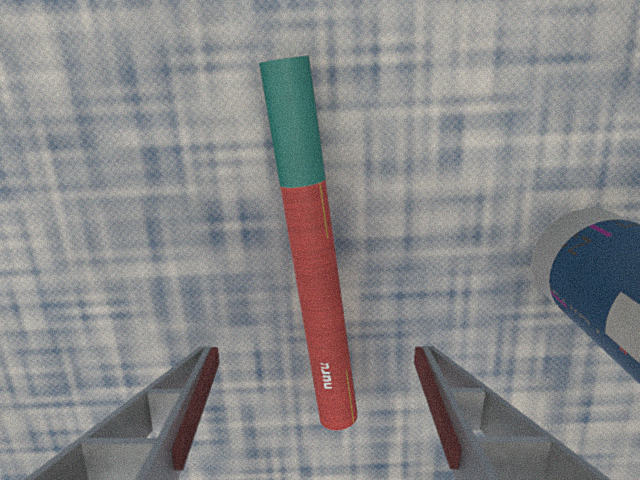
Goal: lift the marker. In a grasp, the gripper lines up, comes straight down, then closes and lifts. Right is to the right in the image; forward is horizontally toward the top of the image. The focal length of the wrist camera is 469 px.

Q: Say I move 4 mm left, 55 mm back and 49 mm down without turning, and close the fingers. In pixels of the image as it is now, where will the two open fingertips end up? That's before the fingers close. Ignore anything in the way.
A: [241, 405] and [371, 405]

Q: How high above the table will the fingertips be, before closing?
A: 7 mm

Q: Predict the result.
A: It's held firmly, and lifts cleanly.

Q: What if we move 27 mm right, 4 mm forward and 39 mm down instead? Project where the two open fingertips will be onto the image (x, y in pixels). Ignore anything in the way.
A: [317, 284] and [469, 284]

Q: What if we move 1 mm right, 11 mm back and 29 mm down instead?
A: [240, 335] and [397, 335]

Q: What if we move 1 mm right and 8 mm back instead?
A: [223, 380] and [414, 380]
